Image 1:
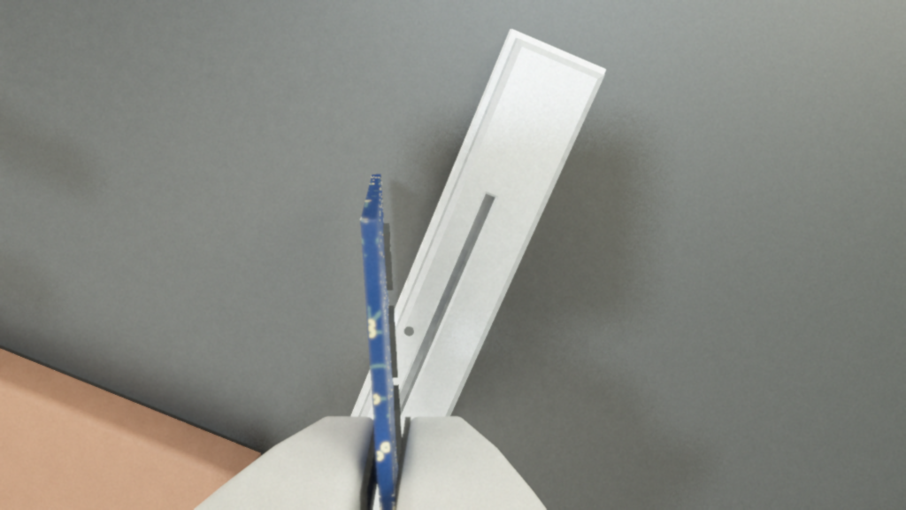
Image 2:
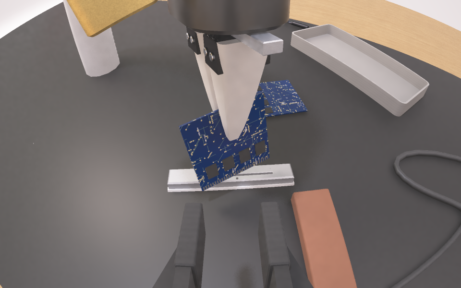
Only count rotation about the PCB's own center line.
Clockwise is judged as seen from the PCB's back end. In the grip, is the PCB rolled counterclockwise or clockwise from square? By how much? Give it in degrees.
counterclockwise, 3 degrees
